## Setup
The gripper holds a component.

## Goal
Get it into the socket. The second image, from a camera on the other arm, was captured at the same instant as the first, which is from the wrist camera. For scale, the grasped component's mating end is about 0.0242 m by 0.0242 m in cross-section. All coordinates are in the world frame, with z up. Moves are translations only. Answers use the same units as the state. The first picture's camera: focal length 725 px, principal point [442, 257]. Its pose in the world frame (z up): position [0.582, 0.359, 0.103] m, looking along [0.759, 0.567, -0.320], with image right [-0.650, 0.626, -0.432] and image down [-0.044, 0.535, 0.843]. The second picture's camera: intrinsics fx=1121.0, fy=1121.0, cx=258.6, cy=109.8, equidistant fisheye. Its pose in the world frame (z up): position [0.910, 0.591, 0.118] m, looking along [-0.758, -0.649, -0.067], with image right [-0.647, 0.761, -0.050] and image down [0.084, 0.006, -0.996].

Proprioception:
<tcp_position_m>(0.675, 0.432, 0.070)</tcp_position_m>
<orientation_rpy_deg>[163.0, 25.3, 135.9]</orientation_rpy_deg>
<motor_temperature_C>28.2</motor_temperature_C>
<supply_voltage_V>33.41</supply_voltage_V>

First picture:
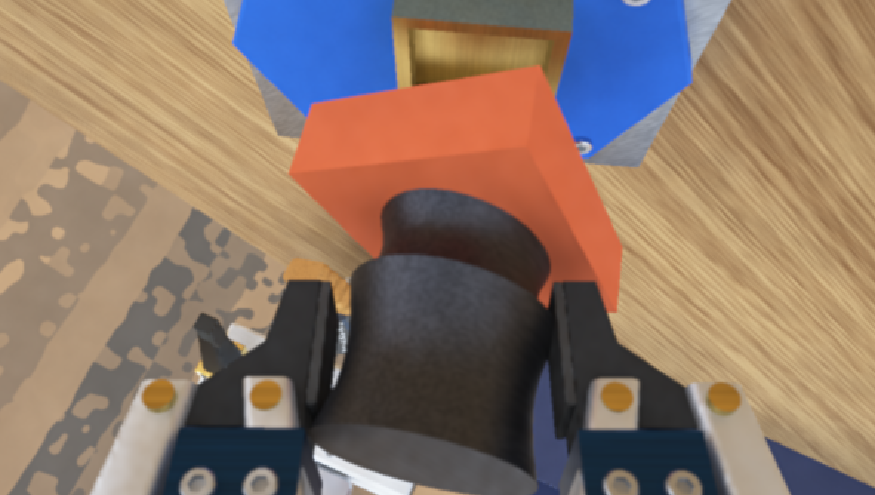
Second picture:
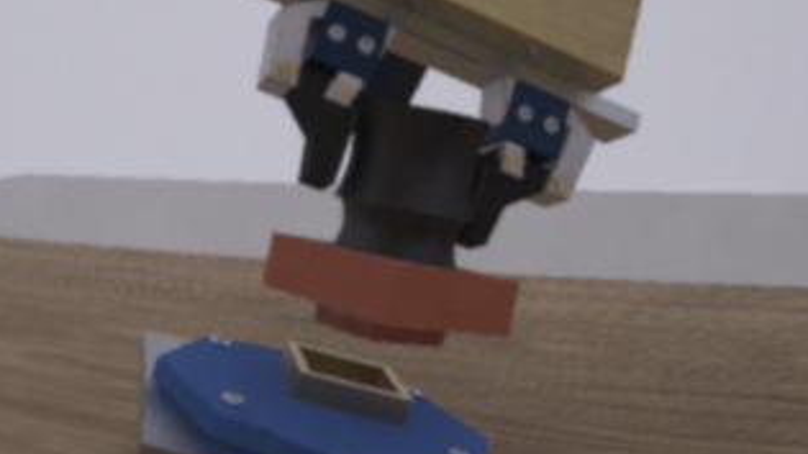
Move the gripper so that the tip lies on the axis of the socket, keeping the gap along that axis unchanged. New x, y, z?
(0.673, 0.426, 0.071)
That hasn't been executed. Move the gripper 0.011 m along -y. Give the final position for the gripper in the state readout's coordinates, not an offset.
(0.675, 0.421, 0.070)
